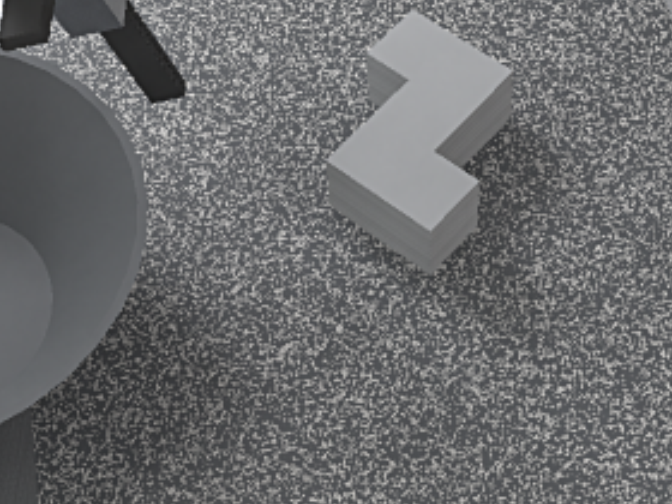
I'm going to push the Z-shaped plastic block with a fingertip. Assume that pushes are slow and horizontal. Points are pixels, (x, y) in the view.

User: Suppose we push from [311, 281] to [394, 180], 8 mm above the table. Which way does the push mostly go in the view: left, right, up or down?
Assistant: up

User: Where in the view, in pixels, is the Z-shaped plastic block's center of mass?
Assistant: [421, 138]

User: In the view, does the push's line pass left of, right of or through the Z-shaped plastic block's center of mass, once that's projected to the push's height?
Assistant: Through it

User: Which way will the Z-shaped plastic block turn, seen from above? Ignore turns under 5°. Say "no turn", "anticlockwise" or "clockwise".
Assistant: no turn
